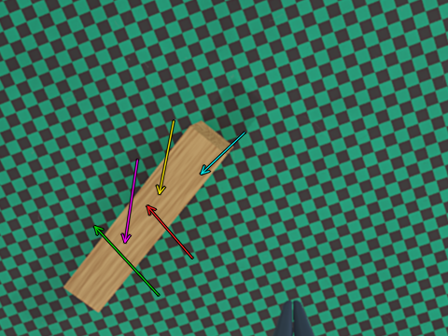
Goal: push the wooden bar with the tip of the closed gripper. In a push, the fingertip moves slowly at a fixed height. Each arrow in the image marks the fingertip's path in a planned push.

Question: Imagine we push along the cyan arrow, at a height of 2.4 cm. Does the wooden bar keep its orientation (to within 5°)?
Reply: Yes.
